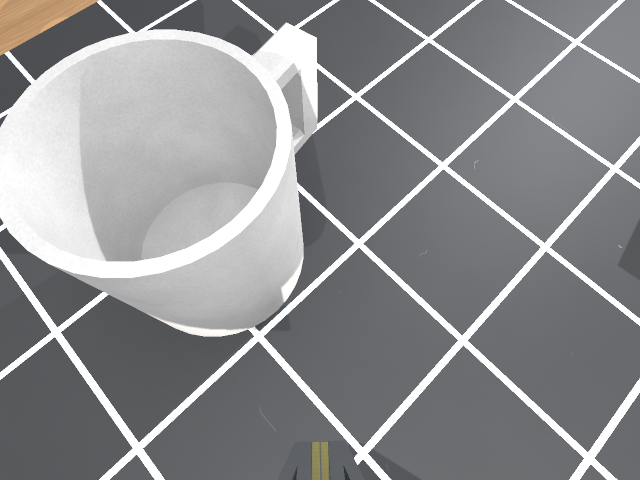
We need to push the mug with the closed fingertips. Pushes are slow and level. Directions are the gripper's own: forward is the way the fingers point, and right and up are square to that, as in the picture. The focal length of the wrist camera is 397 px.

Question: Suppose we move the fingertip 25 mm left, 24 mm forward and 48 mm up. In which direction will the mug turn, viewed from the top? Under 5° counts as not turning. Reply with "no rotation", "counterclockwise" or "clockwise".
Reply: no rotation

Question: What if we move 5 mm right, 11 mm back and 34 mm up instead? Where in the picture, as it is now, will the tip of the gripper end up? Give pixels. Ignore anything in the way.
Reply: (338, 337)

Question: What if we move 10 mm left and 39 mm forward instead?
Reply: (292, 385)
